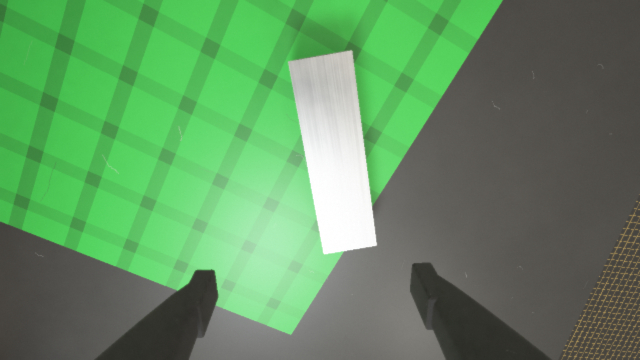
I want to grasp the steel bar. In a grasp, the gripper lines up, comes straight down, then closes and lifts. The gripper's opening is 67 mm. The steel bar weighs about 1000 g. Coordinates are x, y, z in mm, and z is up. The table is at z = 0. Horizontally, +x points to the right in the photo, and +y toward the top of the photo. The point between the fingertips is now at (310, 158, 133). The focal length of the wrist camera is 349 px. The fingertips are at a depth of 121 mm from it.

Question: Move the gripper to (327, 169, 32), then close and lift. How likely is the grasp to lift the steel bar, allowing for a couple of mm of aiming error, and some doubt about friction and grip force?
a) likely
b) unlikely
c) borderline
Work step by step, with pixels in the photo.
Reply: Open fingertips: (285, 164) and (395, 161)
Their height above the table: 32 mm
Way in: clear.
Between the pads: nothing. They close 3 mm short of it.
Answer: b

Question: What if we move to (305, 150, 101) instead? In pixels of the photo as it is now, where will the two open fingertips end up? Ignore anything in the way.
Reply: (226, 254) and (378, 250)

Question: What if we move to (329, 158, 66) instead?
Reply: (285, 203) and (412, 200)

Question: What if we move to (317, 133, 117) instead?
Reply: (250, 310) and (411, 305)
